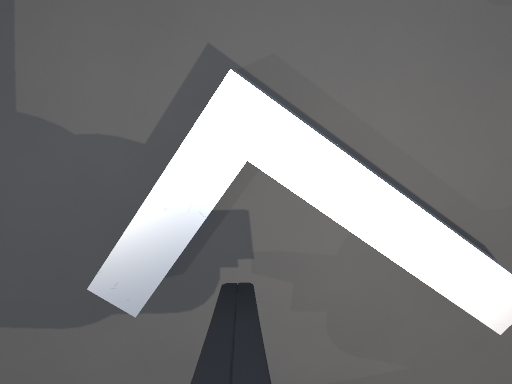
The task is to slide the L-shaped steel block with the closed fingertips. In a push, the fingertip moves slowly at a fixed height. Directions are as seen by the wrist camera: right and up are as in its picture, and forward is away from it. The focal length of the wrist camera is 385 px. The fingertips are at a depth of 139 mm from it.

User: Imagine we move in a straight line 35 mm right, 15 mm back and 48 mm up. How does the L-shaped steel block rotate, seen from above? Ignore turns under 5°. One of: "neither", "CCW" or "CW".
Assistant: neither
